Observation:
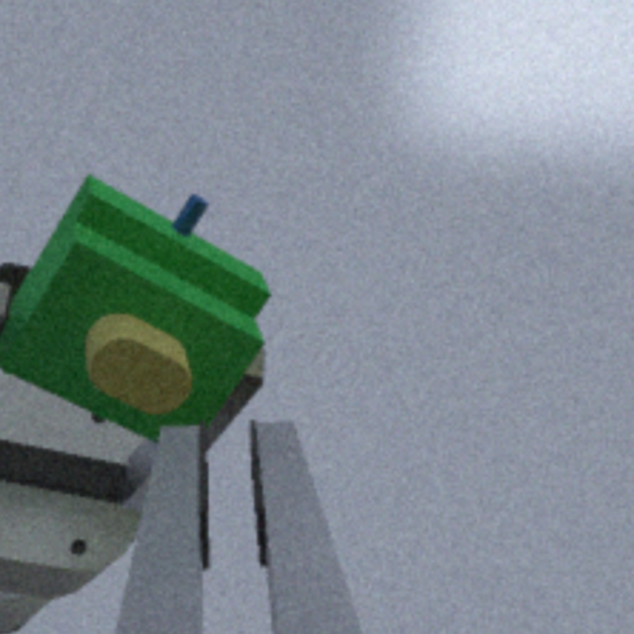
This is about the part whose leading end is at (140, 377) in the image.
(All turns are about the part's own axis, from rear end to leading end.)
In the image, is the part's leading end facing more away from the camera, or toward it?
toward
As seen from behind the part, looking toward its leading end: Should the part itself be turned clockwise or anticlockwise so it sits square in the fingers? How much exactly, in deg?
14.0 degrees clockwise
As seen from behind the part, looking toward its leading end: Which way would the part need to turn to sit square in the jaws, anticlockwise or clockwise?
clockwise
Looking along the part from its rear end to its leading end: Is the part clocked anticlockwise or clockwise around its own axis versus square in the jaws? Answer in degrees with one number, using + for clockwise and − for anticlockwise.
-14.0
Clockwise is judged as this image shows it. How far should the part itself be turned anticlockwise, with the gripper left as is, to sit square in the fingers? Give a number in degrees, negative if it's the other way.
+14.0
